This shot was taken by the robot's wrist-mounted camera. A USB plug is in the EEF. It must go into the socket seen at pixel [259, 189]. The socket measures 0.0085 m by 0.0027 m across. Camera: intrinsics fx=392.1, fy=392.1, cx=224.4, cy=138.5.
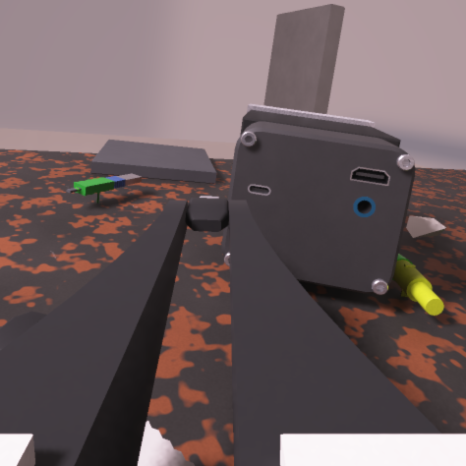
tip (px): (209, 199)
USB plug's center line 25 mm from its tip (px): (206, 223)
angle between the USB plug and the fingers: 0.0 degrees
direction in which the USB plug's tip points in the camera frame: [0.00, -0.16, 0.99]
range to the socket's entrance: 17.0 cm
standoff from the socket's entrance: 20 mm
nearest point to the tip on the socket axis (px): (256, 204)
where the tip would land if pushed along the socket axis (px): (217, 185)
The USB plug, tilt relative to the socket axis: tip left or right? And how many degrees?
left, 7.5 degrees
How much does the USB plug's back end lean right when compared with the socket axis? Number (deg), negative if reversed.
7.5
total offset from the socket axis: 18 mm
